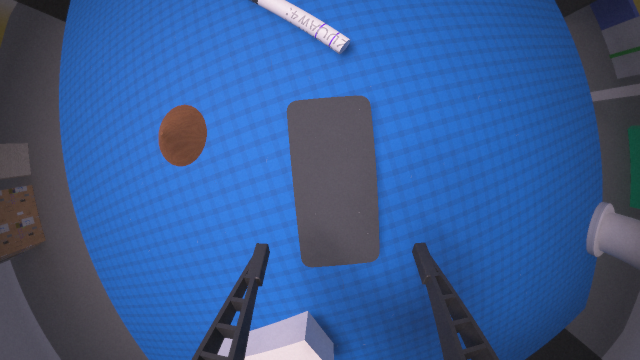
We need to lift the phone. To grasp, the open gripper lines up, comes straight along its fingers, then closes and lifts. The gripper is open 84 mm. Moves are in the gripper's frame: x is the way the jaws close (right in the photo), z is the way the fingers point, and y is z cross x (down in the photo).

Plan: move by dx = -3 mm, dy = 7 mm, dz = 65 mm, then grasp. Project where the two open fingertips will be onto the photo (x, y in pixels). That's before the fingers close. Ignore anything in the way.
[282, 194] and [386, 194]

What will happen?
It's held firmly, and lifts cleanly.

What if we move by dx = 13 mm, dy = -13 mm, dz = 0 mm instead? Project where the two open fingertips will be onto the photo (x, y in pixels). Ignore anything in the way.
[289, 232] and [438, 230]

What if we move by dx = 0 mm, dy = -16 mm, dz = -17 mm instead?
[258, 252] and [429, 250]

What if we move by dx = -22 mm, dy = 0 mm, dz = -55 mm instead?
[204, 329] and [394, 339]

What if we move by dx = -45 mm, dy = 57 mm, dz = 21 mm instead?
[232, 272] and [333, 277]
